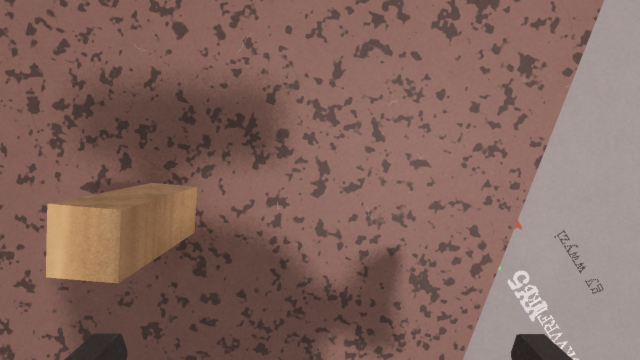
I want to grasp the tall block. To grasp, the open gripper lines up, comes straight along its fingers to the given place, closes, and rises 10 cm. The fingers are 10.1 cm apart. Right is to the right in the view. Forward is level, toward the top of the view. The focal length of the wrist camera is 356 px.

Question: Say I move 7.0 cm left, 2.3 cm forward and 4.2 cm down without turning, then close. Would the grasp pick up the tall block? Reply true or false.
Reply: true
